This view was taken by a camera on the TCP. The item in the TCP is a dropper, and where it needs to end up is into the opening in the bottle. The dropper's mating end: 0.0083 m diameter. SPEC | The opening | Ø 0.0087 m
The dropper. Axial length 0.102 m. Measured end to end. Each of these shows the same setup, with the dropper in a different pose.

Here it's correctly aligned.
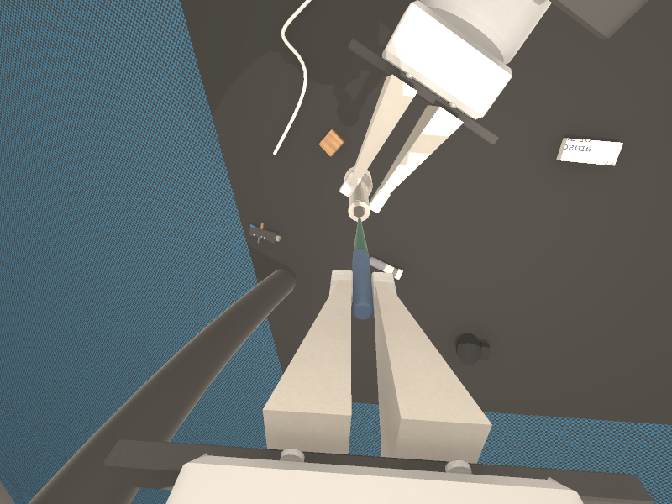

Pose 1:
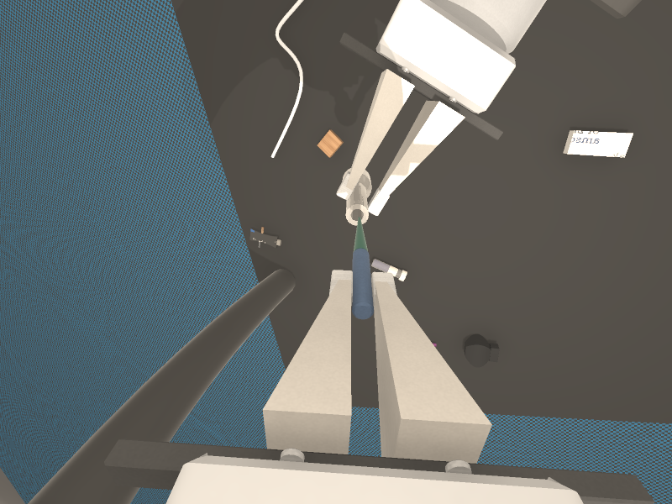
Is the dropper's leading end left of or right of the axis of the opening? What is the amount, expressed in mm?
1 mm right
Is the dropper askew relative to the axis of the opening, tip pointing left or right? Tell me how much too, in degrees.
0.0°
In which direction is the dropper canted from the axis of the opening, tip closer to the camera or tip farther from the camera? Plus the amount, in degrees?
0.0°
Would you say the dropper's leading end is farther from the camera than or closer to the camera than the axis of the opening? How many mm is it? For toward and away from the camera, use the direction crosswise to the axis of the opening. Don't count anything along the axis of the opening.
2 mm farther
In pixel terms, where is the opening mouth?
(357, 215)
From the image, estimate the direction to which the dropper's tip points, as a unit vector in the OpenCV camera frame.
[0.05, -0.46, 0.89]
